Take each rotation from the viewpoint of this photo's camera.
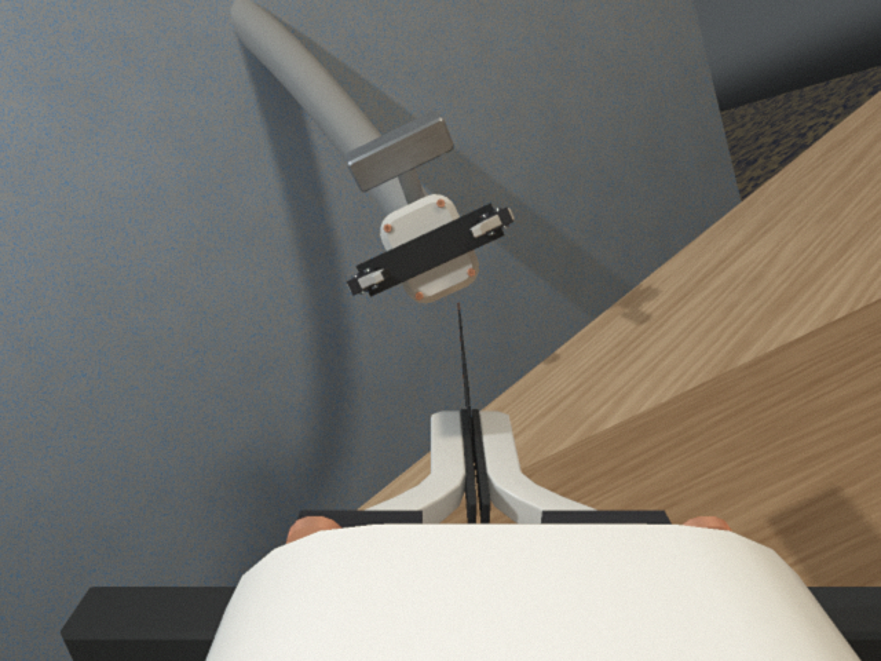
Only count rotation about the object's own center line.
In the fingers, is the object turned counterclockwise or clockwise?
Counterclockwise
